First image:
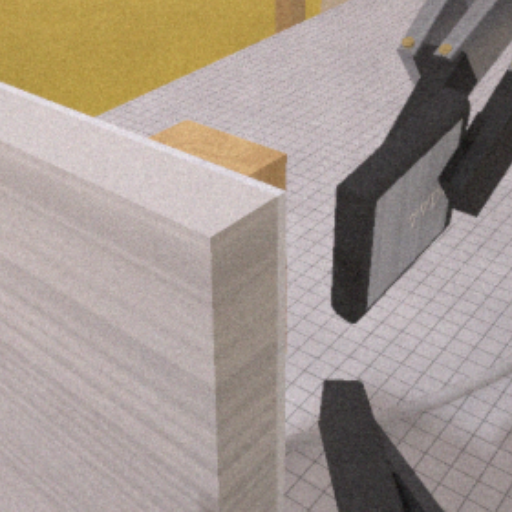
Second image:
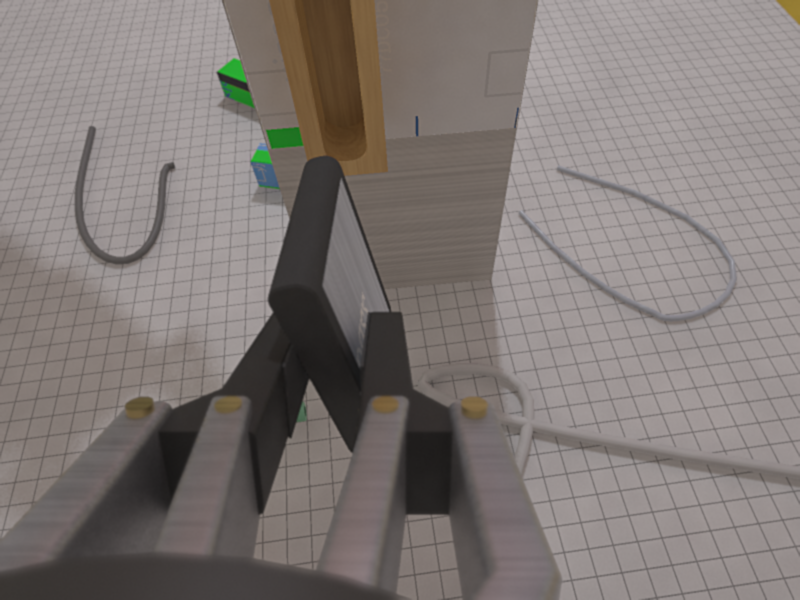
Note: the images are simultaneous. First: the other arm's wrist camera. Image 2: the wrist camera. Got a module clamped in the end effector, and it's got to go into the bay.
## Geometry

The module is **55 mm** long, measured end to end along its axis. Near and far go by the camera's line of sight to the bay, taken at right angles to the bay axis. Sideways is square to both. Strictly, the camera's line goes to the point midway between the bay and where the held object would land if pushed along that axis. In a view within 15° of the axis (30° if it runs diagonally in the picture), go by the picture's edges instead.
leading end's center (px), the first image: (346, 259)
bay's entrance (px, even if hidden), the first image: (237, 283)
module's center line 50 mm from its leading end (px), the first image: (437, 169)
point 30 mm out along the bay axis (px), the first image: (306, 234)
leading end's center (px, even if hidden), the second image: (352, 246)
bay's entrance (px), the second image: (335, 83)
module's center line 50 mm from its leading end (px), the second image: (337, 368)
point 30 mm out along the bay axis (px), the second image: (336, 144)
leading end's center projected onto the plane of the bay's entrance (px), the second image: (347, 132)
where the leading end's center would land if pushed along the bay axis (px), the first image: (233, 346)
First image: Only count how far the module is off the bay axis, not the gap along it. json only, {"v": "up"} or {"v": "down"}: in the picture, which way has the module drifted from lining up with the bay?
{"v": "down"}
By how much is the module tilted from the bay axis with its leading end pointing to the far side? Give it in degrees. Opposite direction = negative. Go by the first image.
+14.0
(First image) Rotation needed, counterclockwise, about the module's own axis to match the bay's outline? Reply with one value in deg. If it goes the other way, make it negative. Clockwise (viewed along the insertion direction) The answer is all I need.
-11.1
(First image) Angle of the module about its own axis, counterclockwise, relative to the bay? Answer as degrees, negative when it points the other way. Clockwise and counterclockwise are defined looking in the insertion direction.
+11.1
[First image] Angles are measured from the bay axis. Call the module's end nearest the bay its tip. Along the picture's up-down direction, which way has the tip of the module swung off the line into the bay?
Downward
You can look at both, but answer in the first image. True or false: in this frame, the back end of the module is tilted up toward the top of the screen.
True
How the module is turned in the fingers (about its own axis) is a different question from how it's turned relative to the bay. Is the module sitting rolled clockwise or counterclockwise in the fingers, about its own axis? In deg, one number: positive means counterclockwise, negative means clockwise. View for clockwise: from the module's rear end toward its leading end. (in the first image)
+14.0
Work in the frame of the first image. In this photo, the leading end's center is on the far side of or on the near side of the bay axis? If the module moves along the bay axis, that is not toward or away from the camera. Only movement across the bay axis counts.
far side
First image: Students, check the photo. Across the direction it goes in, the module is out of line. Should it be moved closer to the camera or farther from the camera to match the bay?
Closer
